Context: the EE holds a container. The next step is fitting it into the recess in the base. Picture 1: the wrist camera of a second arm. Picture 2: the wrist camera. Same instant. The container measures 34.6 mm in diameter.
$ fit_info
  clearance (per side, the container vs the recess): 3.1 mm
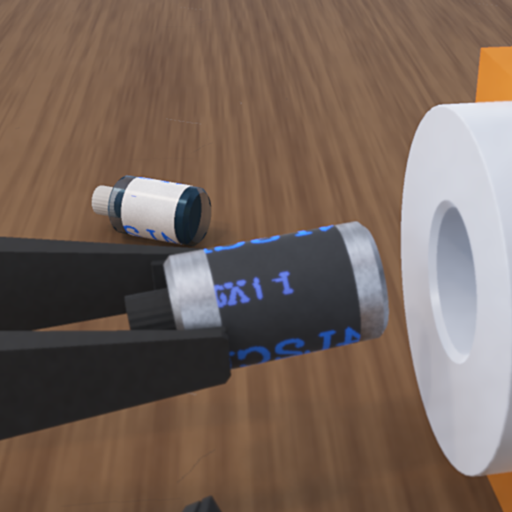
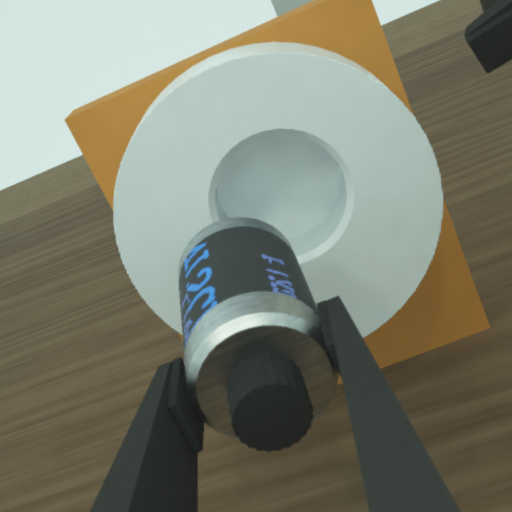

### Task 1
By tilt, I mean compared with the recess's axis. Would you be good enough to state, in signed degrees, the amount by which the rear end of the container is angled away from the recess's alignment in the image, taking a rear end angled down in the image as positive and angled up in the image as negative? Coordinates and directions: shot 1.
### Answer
+6°
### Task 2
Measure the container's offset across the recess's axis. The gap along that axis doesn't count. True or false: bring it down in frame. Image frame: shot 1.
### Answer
True
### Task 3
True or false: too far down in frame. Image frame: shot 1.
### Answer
False
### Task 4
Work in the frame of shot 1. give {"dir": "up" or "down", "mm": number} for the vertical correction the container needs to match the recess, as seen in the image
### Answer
{"dir": "down", "mm": 2.9}
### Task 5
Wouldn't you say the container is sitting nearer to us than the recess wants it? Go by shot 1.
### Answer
No
